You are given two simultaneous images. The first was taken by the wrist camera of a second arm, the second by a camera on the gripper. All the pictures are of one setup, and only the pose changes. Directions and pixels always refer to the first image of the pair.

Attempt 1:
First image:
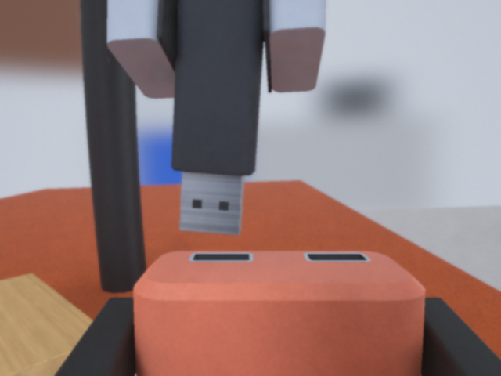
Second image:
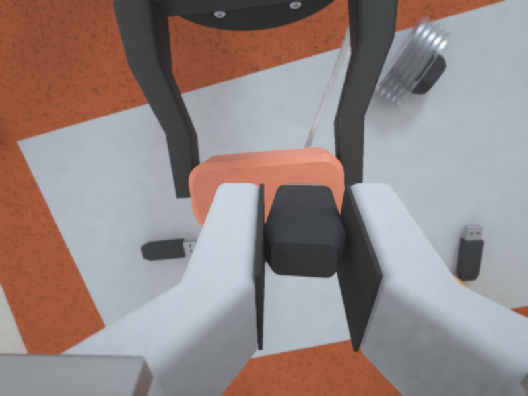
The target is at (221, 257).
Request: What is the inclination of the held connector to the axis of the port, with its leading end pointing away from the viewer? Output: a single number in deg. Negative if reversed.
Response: 0.4
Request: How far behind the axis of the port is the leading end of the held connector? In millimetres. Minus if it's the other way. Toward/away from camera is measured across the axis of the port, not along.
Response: -8.9
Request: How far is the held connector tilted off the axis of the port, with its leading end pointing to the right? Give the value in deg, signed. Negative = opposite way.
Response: -3.6
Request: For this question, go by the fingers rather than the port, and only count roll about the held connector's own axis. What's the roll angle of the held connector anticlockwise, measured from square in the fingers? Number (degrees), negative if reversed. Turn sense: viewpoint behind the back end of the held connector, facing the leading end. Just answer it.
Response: 0.0
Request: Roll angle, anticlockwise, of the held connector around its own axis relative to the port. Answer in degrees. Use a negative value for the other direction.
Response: -4.8

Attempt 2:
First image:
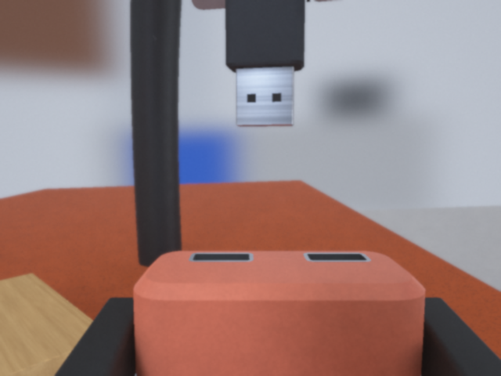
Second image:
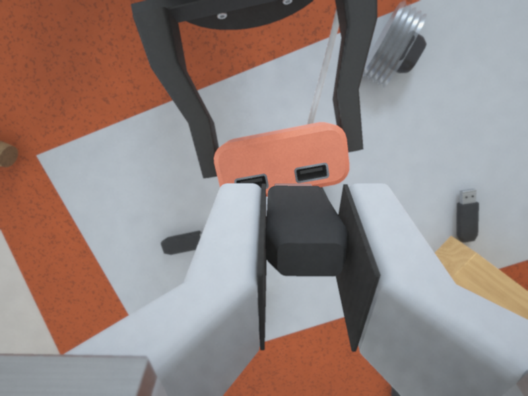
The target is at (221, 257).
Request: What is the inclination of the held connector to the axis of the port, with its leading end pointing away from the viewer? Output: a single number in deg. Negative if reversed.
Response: 0.0
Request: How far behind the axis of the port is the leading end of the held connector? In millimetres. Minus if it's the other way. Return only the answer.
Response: -2.3
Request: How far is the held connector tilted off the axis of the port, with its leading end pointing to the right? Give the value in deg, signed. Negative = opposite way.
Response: 0.1
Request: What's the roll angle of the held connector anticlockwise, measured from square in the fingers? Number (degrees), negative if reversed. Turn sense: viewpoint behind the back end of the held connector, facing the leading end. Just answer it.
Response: 0.0
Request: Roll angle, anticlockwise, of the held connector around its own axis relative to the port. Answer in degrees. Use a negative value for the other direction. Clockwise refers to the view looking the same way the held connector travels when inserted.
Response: -10.5

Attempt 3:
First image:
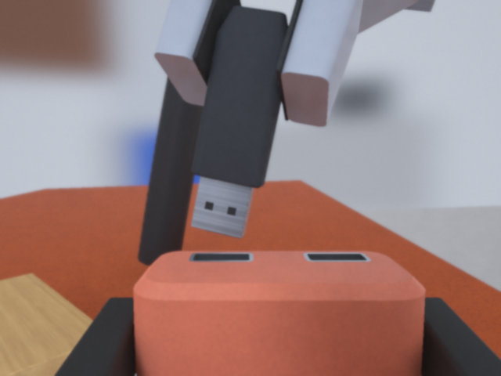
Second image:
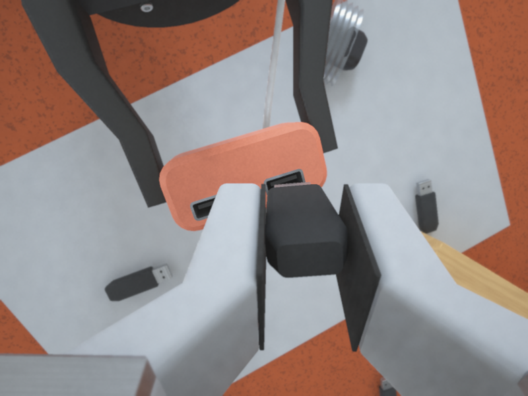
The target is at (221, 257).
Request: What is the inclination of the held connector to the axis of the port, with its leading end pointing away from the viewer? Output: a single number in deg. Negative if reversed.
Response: 1.0
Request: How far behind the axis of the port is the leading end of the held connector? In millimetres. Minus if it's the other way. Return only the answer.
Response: 1.5
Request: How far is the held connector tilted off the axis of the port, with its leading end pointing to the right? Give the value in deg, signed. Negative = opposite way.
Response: -11.4
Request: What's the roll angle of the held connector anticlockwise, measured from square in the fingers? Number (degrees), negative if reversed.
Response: 5.1
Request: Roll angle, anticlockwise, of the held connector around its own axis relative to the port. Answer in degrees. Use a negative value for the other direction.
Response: -10.2

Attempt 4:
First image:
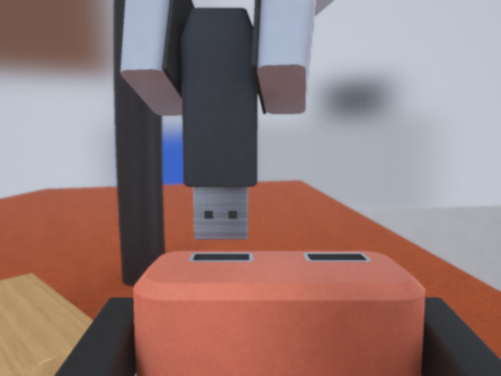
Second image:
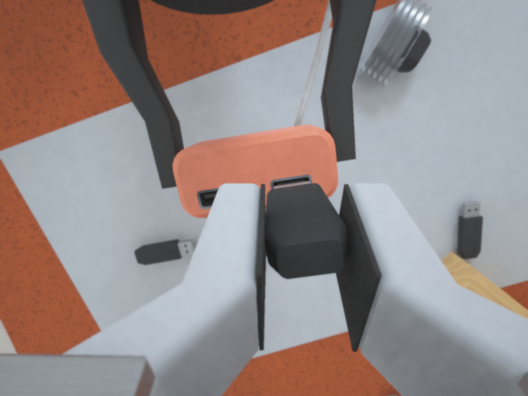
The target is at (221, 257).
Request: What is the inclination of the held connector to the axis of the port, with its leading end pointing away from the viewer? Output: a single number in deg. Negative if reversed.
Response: 0.1
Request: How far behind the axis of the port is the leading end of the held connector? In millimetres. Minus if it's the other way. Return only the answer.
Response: 0.0
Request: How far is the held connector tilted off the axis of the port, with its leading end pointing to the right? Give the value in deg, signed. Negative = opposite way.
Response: 0.1
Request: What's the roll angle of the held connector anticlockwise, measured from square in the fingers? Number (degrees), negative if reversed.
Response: 8.9
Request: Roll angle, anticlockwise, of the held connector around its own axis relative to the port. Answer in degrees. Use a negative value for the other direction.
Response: 0.0

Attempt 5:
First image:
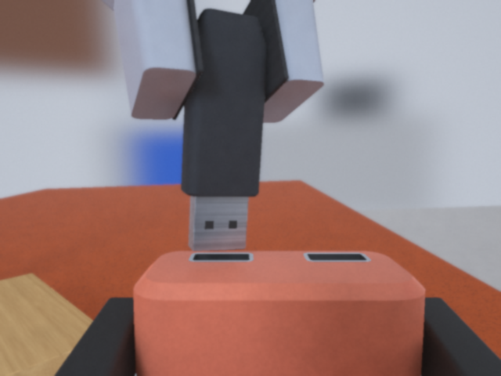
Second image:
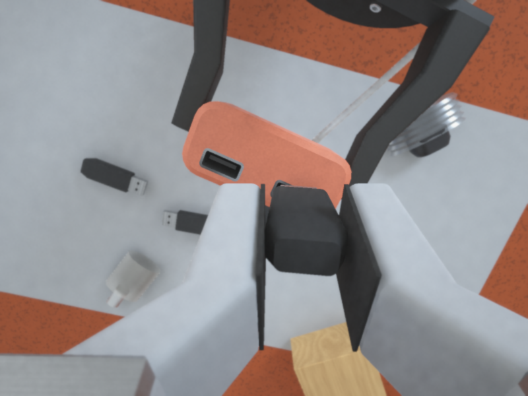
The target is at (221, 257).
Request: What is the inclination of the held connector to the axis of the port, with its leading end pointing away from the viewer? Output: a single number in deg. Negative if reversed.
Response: 0.5
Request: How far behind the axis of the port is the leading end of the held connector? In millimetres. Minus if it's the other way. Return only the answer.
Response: -2.5
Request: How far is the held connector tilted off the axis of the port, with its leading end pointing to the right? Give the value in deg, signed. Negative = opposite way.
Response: -3.3
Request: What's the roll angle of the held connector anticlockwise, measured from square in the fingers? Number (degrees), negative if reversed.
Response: -3.6
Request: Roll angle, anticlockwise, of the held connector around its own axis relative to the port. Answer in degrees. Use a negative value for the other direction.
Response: 20.7
